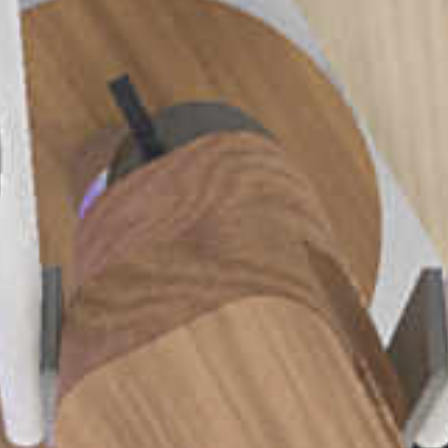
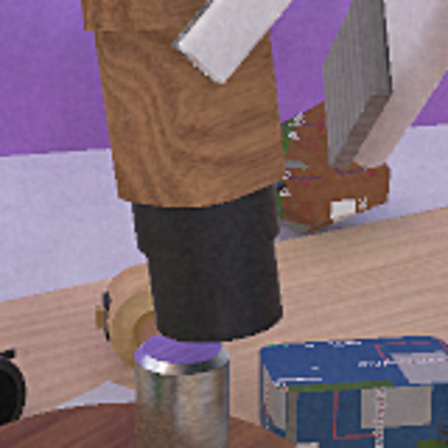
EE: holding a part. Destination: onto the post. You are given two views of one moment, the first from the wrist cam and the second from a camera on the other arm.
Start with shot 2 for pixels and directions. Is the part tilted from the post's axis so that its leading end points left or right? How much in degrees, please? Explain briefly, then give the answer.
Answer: Leading end at (219, 320)
50 mm back along its center line: (186, 75)
If it were straight, that would be at (217, 75)
The difference has a component of 31.0 px left
At about 5.33 px/mm, that's 31.0 / 5.33 = 5.8 mm
Its back end leans asin(5.8 / 50) = 7° that way, so its leading end points right
Answer: 7° right
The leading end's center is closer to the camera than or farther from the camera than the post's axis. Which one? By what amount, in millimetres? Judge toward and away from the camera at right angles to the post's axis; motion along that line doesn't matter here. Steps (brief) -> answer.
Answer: Shot 2: leading end at (219, 320), post at (181, 347)
Shot 1: leading end at (197, 194), post at (148, 227)
Let g be the gap along the axis, d the offset away from shot 2's camera, and s the offset to the right in shot 2
s ≈ 7.6 mm
In shot 2 it looks 5.4 mm out along the axis: 0.91 g + 0.41 d - 0.01 s = 5.4
In shot 1 it looks -0.8 mm out along the axis: 0.26 g - 0.68 d - 0.68 s = -0.8
Solving: g = 7.6 mm, d = -3.5 mm
Answer: 3.5 mm closer
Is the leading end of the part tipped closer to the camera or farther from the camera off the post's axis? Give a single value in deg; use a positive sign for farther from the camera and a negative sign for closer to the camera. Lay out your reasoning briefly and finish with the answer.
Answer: If it were straight, the part would be seen about 67° from end-on
It's seen about 70° from end-on
Its back end leans 70 - 67 = 3° farther from the camera, so its leading end points closer to the camera
Answer: -3
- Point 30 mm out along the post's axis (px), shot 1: (176, 285)
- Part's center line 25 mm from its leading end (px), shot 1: (209, 259)
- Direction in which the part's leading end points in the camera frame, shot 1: [0.02, -0.49, 0.87]
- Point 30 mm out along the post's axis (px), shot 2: (179, 208)
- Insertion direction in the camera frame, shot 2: [0.05, 0.95, 0.31]
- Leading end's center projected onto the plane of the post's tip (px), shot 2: (219, 354)
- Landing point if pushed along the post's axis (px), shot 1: (189, 182)
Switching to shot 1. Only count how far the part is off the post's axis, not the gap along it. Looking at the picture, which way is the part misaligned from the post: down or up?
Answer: Up
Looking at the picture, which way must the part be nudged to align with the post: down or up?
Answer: Down
